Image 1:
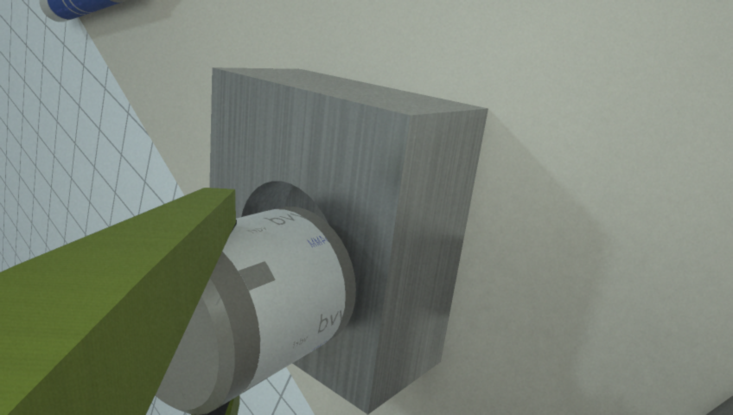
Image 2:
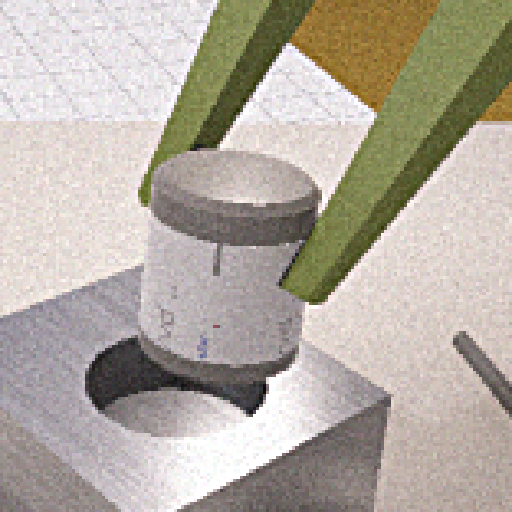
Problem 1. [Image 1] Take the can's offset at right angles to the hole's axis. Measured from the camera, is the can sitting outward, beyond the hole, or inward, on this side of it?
Inward
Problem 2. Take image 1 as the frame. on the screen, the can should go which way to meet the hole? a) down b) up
b
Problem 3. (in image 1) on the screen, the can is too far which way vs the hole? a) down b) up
a
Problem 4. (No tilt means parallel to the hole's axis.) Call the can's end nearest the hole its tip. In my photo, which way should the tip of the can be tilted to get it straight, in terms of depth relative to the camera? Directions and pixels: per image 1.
Toward the camera
